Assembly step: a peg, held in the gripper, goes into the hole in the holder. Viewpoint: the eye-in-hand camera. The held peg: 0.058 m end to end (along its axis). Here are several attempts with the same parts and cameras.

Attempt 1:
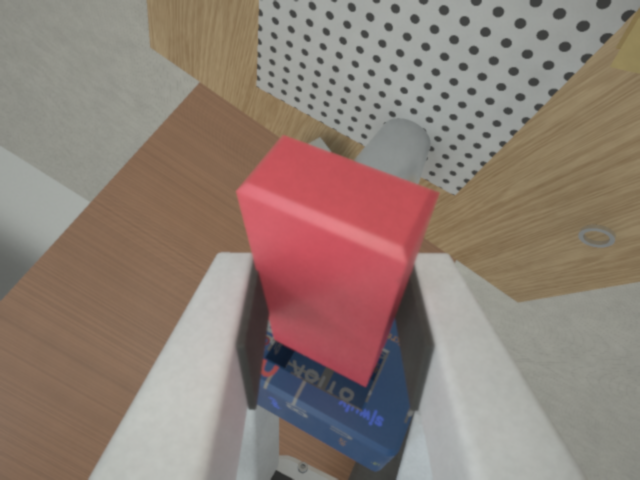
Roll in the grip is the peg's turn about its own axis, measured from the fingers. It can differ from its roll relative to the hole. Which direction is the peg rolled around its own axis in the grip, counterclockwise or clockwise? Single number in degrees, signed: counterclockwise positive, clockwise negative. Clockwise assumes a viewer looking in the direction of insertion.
-27.1
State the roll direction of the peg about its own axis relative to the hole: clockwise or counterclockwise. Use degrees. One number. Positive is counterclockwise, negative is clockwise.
0.0
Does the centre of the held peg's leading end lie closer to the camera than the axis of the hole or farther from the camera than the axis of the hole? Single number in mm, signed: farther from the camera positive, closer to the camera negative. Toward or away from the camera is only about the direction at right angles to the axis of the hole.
0.4
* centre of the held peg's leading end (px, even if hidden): (330, 341)

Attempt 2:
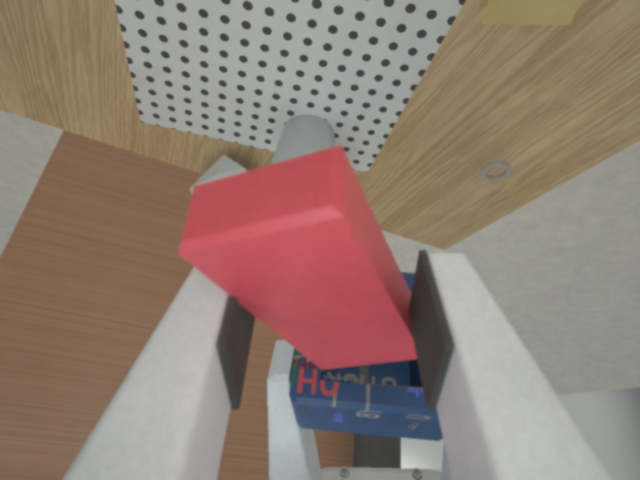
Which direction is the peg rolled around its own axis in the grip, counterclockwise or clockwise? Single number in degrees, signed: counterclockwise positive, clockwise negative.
-0.1
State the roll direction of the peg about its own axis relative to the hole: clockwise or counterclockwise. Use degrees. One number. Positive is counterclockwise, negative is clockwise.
4.6
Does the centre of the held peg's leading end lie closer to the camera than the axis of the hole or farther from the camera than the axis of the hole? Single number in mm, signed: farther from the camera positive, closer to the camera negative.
-1.9
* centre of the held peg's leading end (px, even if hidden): (370, 340)

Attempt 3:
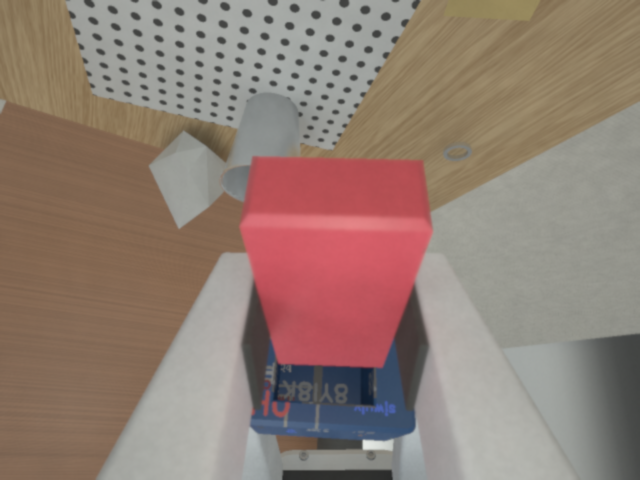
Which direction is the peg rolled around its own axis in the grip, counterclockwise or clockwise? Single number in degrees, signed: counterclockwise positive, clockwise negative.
-1.8
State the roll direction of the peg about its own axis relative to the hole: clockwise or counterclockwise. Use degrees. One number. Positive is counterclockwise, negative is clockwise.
0.5
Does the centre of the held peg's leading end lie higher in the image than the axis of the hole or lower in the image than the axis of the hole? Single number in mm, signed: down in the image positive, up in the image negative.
-3.6
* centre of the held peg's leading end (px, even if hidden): (330, 341)

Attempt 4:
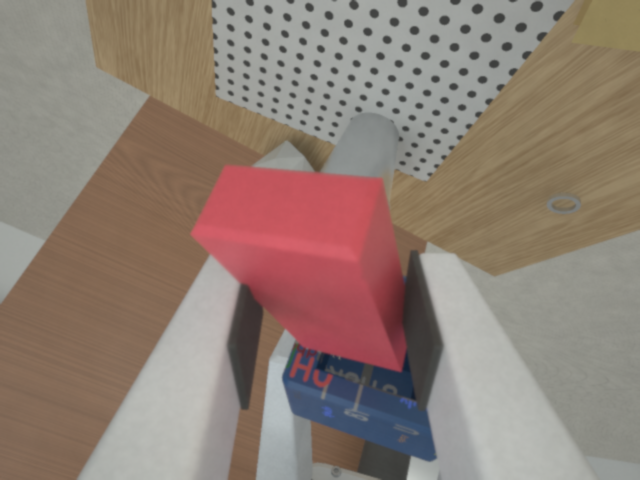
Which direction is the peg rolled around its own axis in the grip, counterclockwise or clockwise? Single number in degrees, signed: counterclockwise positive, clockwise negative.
-17.1
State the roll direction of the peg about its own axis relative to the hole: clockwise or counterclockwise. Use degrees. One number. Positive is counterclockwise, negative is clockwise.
0.2
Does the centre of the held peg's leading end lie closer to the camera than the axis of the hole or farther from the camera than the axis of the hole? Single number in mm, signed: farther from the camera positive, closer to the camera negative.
0.4
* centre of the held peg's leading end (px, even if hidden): (357, 335)
